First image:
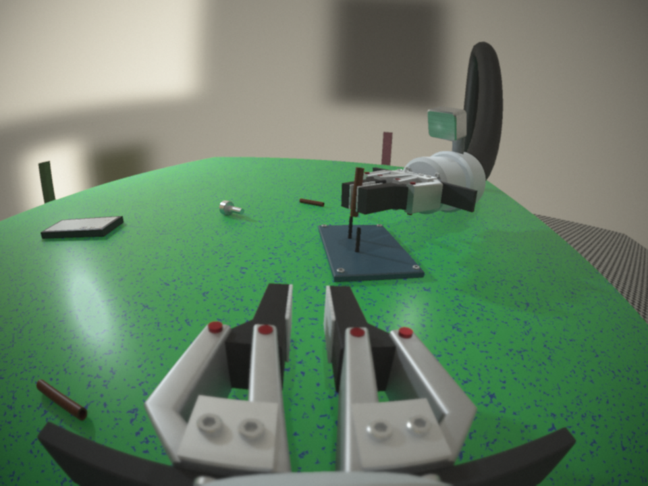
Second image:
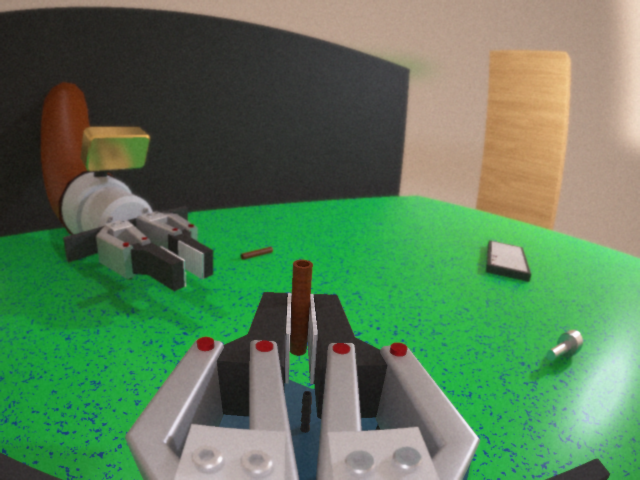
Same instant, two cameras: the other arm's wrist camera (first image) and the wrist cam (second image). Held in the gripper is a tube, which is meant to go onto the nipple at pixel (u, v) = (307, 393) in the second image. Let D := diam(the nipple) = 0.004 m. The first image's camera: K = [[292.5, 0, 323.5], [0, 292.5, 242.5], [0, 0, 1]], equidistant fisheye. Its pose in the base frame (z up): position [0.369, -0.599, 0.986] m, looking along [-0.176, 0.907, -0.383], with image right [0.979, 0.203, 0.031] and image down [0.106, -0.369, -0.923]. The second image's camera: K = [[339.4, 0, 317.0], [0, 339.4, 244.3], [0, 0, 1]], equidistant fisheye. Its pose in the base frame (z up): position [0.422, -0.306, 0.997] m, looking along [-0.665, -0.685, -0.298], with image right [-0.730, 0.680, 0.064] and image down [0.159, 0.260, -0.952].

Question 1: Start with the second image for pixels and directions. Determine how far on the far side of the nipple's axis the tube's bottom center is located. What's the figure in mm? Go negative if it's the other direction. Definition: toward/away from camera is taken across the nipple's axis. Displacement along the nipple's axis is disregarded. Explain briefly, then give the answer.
The second image: bottom at (298, 350), nipple at (307, 393)
The first image: bottom at (354, 216), nipple at (359, 227)
Let g be the gap along the axis, d the offset away from the second image's camera, and s the offset to the right in the second image
s ≈ -4.5 mm
In the second image it looks 16.2 mm out along the axis: 0.74 g + 0.68 d + 0.02 s = 16.2
In the first image it looks 8.6 mm out along the axis: 0.94 g - 0.23 d + 0.24 s = 8.6
Solving: g = 12.8 mm, d = 10.1 mm
Answer: 10.1
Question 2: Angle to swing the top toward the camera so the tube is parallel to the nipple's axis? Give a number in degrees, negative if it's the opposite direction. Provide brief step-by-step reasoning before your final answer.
If it were straight, the tube would be seen about 55° from end-on
It's seen about 49° from end-on
Its top leans 55 - 49 = 6° toward the camera, so its bottom points away from the camera
Answer: -6
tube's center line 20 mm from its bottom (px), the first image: (357, 190)
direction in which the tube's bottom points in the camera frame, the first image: [-0.10, 0.94, 0.33]
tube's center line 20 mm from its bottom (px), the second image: (300, 307)
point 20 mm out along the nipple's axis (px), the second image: (310, 351)
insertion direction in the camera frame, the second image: [-0.06, 0.95, 0.30]
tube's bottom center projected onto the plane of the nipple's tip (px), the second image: (296, 375)
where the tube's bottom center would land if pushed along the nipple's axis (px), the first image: (352, 231)
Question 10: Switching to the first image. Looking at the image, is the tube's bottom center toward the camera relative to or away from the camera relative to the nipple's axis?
toward
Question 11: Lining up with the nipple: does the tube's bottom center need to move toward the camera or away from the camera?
away
